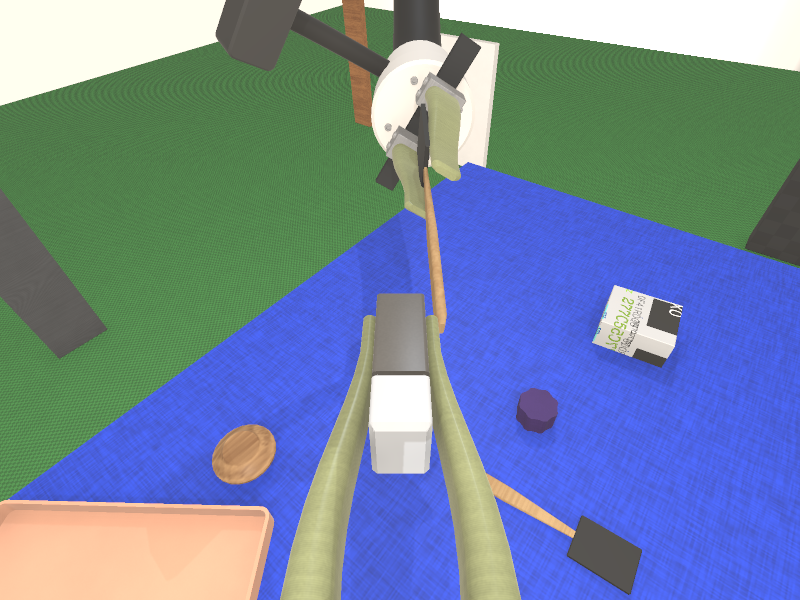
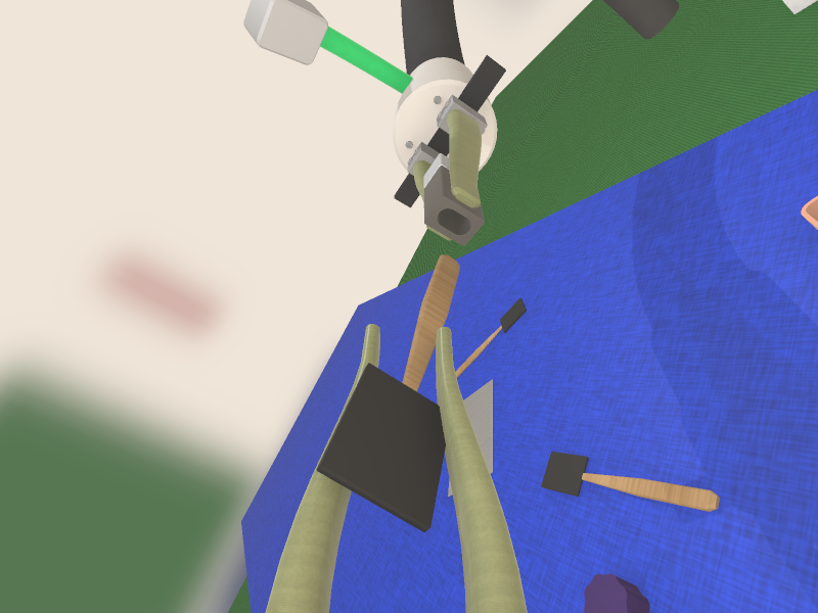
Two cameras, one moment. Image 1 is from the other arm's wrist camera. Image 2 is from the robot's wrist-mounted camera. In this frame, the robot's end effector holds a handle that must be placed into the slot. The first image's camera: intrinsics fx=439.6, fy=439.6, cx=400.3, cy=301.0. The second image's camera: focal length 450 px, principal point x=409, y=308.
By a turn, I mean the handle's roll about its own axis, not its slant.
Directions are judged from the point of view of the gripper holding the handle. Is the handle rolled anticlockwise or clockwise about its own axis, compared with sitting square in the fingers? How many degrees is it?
29.1° clockwise

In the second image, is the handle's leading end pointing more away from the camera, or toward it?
Away
